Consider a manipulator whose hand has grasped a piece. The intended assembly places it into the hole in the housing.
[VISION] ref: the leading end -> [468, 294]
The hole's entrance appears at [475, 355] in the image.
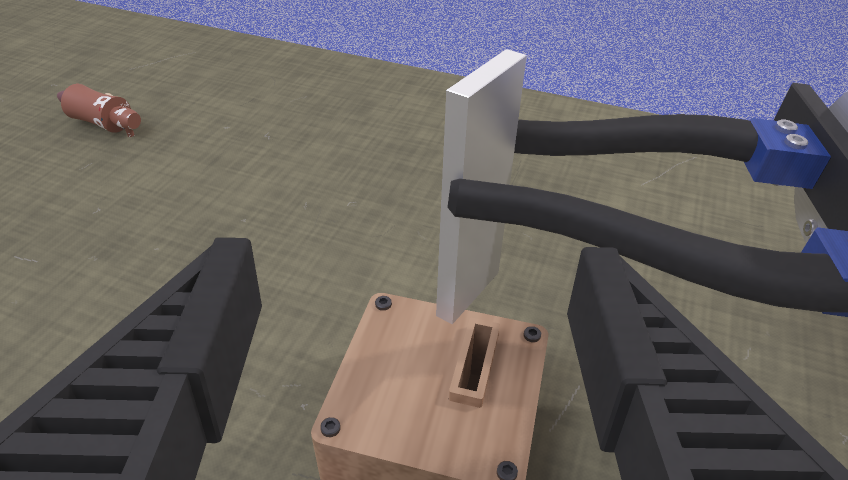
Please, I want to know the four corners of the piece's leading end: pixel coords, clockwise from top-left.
[482, 266], [498, 273], [452, 325], [435, 316]

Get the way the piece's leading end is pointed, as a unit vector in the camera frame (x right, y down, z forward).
[-0.02, 0.76, 0.65]

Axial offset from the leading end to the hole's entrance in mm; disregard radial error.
27.4 mm

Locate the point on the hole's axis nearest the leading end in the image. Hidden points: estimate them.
[481, 299]

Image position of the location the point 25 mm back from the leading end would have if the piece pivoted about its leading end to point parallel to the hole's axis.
[473, 232]

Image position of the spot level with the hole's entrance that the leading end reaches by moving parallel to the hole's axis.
[463, 350]

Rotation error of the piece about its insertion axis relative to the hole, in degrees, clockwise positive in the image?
+20

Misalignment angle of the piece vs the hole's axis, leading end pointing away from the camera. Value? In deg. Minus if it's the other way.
-2

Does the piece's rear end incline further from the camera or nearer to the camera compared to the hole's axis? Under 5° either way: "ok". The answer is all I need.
ok

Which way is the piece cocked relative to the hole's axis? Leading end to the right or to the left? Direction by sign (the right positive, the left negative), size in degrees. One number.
0

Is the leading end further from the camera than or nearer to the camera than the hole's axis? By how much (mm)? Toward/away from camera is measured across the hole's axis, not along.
1.6 mm further

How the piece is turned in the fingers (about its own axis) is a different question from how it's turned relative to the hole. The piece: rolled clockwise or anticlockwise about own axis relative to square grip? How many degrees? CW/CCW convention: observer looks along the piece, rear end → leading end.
29° clockwise

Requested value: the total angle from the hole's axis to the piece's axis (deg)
2
